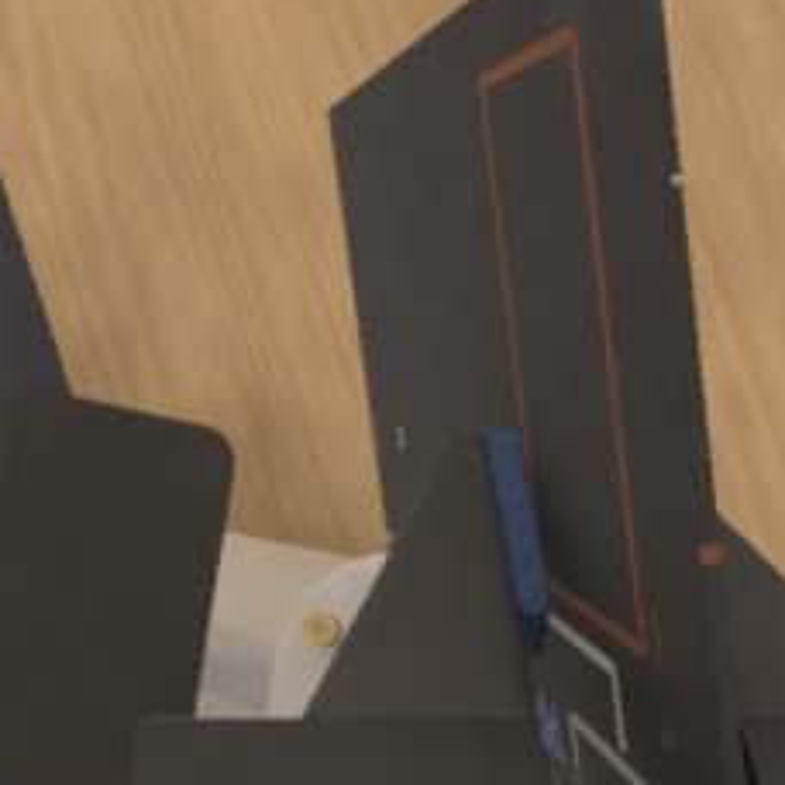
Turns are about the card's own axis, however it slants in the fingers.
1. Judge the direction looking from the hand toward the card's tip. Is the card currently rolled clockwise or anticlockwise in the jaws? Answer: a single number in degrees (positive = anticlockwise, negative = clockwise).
+8.5

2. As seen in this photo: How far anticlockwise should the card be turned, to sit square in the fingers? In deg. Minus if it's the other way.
-8.5

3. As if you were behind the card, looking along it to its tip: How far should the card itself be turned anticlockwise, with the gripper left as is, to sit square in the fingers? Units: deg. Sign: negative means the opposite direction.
-8.5

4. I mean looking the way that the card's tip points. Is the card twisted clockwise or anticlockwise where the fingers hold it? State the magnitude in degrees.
Anticlockwise, 8.5°

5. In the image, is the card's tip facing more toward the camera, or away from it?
Away
